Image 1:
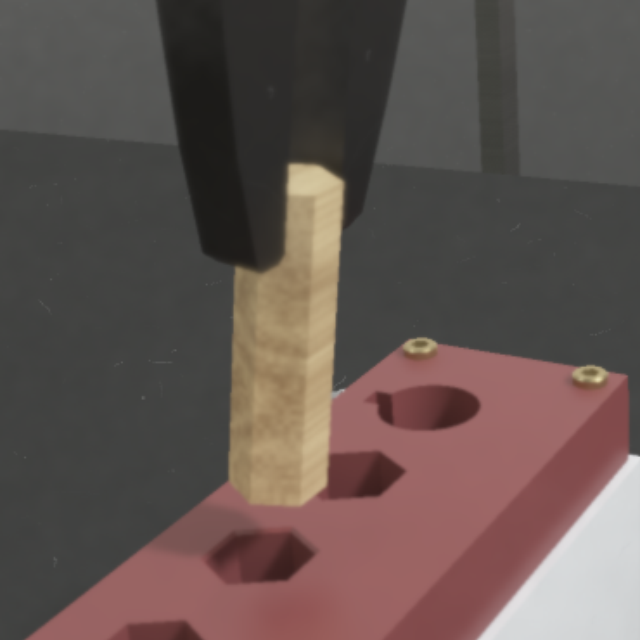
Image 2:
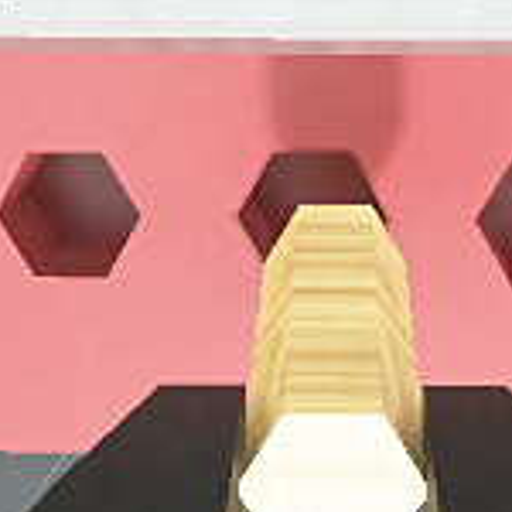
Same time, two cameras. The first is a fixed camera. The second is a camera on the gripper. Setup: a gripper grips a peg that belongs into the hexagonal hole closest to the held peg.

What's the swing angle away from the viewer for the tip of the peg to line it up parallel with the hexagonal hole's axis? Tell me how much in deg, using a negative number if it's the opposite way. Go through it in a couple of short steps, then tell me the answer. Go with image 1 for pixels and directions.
Tip at (277, 483)
30 mm back along its center line: (285, 305)
If it were straight, that would be at (260, 303)
The difference has a component of 3.2 px toward the viewer
At about 2.53 px/mm, that's 3.2 / 2.53 = 1.3 mm
Its tail end leans asin(1.3 / 30) = 2° that way, so its tip points away from the viewer
Answer: -2
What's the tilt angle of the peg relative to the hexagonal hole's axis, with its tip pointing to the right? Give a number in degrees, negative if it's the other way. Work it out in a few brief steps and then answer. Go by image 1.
Tip at (277, 483)
30 mm back along its center line: (285, 305)
If it were straight, that would be at (260, 303)
The difference has a component of 24.5 px to the right
At about 6.85 px/mm, that's 24.5 / 6.85 = 3.6 mm
Its tail end leans asin(3.6 / 30) = 7° that way, so its tip points to the left
Answer: -7
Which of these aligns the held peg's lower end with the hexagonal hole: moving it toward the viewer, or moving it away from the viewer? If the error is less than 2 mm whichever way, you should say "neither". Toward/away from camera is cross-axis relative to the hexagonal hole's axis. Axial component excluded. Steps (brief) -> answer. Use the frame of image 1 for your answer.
Image 1: tip at (277, 483), hexagonal hole at (260, 554)
Image 2: tip at (335, 262), hexagonal hole at (311, 218)
Let g be the gap along the axis, d the offset away from image 1's camera, and s the offset to the right in image 1
s ≈ 3.8 mm
In image 1 it looks 10.4 mm out along the axis: 0.86 g + 0.51 d = 10.4
In image 2 it looks 3.9 mm out along the axis: 0.21 g - 0.76 d + 0.62 s = 3.9
Solving: g = 11.4 mm, d = 1.1 mm
Answer: neither
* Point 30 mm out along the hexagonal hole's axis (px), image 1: (242, 379)
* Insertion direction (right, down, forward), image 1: [0.04, 0.93, 0.36]
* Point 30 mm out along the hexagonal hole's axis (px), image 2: (294, 283)
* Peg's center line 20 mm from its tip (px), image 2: (334, 336)
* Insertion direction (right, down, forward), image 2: [0.05, -0.28, 0.96]
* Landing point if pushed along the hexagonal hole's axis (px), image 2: (339, 239)
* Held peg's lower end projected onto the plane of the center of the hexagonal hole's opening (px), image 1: (283, 548)
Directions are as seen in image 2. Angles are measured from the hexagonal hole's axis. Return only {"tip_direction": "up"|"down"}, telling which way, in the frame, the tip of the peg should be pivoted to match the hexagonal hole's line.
{"tip_direction": "down"}
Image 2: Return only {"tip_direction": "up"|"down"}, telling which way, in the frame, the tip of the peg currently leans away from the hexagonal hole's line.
{"tip_direction": "up"}
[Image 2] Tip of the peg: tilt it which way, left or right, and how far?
2° to the right
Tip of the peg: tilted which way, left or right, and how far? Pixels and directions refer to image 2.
2° to the left
